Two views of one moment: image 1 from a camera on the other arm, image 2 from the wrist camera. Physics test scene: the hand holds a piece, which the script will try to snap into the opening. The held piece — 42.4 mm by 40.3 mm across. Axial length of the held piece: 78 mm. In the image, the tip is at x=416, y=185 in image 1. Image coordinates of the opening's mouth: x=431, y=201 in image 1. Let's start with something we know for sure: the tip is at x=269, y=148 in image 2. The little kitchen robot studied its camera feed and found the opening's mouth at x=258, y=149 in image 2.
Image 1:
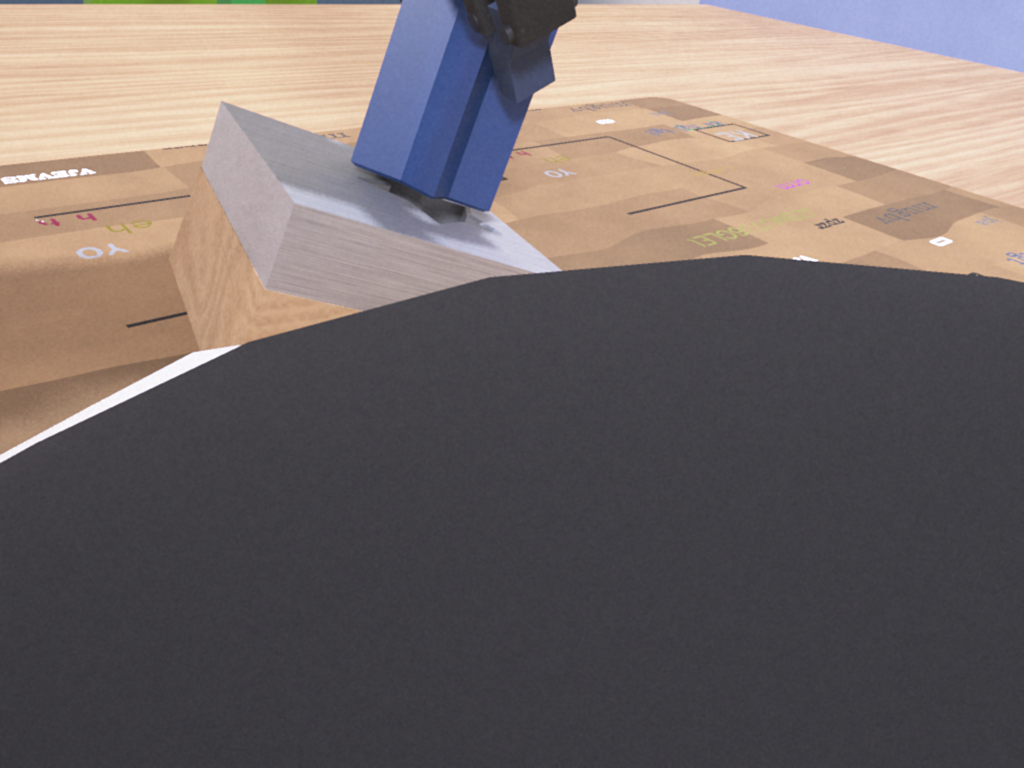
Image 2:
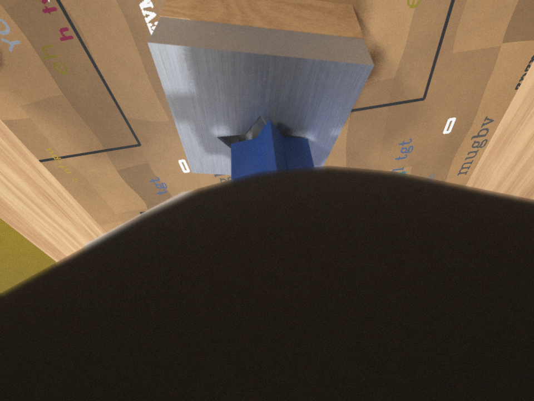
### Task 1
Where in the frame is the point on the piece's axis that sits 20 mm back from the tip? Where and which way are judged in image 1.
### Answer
x=440, y=118
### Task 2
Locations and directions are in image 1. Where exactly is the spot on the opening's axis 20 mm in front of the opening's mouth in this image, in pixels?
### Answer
x=458, y=135
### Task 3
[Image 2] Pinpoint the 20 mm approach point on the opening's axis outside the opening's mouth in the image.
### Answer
x=257, y=177
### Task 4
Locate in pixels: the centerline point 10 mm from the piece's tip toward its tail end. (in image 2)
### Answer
x=270, y=162
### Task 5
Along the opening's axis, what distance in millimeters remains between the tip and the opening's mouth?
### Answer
2 mm
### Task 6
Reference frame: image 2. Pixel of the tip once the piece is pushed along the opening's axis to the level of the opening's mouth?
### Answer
x=269, y=146
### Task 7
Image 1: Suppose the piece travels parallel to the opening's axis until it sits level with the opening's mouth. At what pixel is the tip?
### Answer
x=414, y=191
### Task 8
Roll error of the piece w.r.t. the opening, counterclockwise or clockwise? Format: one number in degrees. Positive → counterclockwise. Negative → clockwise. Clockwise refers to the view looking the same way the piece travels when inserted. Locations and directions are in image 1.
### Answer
5
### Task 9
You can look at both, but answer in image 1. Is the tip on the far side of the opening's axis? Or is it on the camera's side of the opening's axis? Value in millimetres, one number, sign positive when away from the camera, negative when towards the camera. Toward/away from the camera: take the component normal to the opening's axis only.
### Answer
4
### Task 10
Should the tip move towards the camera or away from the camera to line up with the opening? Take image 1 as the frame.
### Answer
Towards
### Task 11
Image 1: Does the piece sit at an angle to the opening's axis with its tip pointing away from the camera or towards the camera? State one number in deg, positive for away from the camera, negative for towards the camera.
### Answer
-5
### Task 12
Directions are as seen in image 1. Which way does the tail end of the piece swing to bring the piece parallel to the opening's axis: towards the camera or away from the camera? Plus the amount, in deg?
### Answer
5 degrees towards
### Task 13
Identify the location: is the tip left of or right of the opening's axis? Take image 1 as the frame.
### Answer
Left
